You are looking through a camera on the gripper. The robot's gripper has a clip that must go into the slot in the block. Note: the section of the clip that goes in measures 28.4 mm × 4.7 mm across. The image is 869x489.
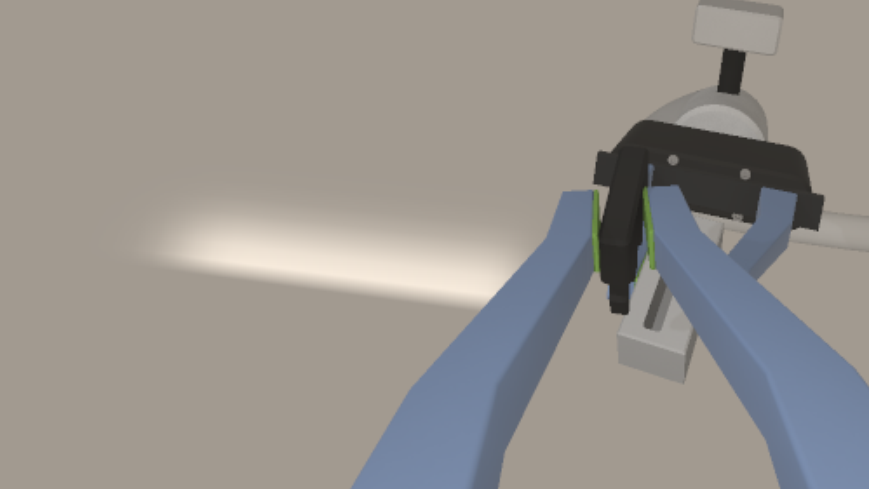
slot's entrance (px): [665, 288]
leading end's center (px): [627, 273]
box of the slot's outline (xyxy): [643, 251, 685, 330]
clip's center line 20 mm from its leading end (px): [625, 225]
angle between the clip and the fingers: 64°
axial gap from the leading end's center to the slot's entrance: 24.8 mm
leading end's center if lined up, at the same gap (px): [666, 238]
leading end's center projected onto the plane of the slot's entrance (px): [629, 323]
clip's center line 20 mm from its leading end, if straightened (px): [625, 226]
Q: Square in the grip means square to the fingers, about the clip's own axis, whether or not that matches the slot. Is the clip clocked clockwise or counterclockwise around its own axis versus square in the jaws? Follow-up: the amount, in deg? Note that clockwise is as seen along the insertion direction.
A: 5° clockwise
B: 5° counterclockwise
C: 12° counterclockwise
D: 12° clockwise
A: D
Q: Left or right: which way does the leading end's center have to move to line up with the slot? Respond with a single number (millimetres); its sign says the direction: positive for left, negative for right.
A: -10.8
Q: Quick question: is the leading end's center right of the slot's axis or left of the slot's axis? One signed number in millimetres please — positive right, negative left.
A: -10.8
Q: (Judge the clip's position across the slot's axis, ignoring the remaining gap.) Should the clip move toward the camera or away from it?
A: away
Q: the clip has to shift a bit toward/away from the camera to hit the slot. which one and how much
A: away, 11.8 mm
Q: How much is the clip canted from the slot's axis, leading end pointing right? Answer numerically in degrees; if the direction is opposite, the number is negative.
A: 0
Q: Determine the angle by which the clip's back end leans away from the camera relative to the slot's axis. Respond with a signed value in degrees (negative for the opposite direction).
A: 1
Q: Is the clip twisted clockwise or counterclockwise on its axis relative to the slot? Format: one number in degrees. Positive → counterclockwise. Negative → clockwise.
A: 9
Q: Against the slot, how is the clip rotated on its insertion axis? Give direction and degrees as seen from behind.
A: Anticlockwise 9°
